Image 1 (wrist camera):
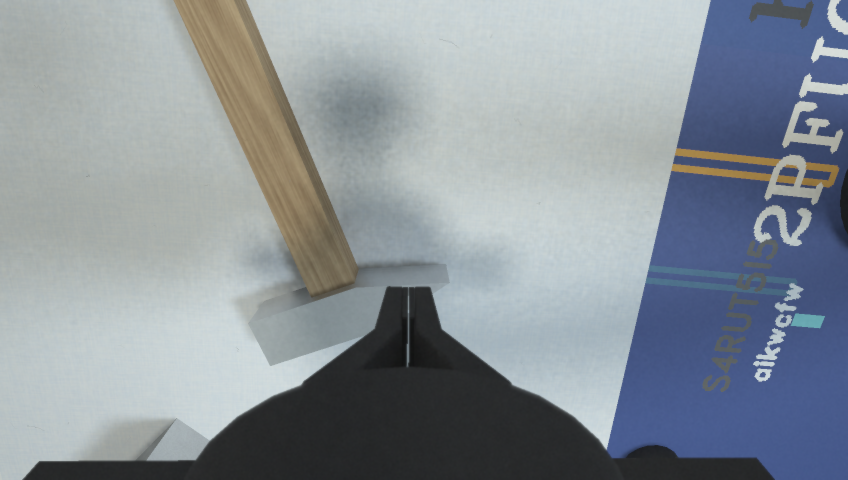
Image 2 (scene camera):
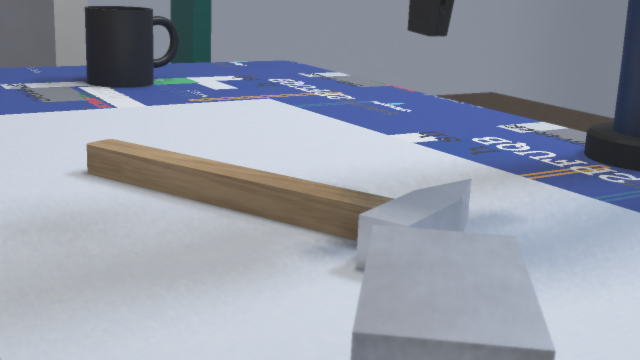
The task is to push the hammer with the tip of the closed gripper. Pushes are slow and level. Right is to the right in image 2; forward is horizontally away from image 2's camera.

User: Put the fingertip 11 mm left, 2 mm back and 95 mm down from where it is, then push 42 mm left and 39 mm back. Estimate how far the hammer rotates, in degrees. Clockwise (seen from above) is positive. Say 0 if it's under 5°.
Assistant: -38
